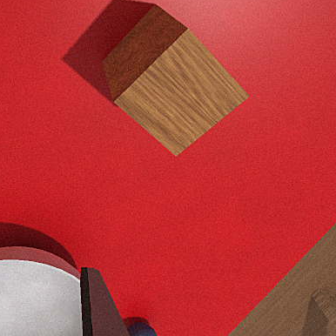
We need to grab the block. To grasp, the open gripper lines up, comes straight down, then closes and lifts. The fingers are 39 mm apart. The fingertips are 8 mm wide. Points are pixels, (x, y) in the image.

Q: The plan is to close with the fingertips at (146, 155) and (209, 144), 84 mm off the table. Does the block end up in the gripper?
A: No
